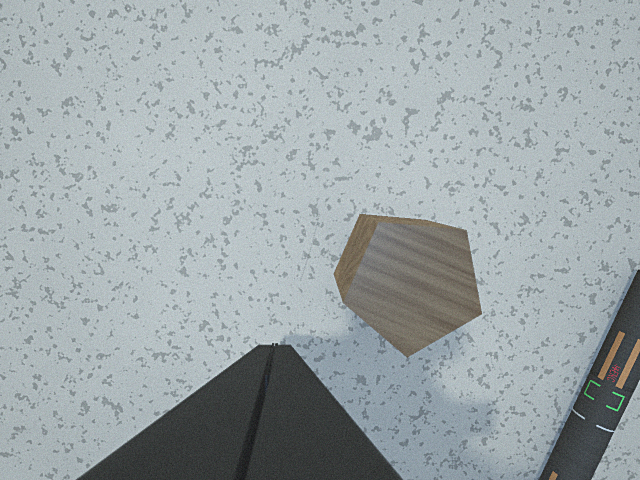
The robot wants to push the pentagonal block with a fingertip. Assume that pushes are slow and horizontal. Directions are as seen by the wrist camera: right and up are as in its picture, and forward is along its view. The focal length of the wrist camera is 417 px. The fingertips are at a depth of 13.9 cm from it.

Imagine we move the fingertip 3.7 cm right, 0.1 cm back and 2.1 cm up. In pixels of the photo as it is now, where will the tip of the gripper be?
(387, 296)

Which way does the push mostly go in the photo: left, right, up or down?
right

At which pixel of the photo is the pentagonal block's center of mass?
(399, 271)

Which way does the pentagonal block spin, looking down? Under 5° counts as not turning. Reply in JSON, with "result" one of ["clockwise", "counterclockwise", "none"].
{"result": "none"}

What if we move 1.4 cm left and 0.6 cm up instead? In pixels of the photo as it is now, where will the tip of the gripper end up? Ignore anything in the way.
(233, 342)

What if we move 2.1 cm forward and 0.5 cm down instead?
(280, 358)

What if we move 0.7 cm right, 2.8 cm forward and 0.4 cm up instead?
(299, 330)

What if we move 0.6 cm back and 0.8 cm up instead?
(273, 341)
